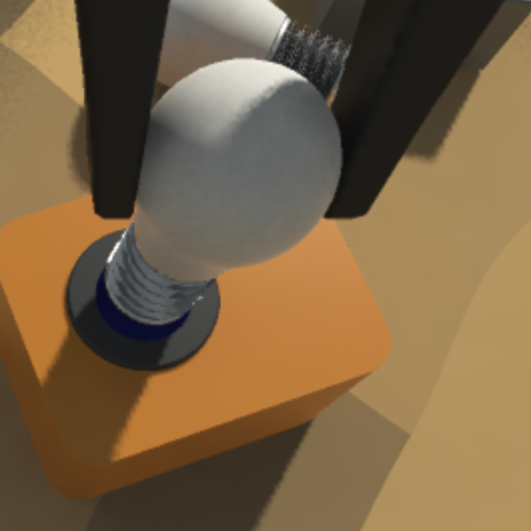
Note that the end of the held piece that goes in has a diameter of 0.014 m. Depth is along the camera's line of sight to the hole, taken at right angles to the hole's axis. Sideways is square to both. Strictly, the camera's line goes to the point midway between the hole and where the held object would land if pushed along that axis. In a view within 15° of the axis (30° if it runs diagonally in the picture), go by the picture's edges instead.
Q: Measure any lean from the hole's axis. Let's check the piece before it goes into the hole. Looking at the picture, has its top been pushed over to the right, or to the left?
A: Right
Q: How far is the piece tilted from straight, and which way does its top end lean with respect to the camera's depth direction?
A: 6 degrees, top end away from the camera
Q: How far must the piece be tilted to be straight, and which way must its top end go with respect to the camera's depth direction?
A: 6 degrees, top end toward the camera
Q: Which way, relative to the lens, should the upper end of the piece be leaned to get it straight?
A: Toward the lens
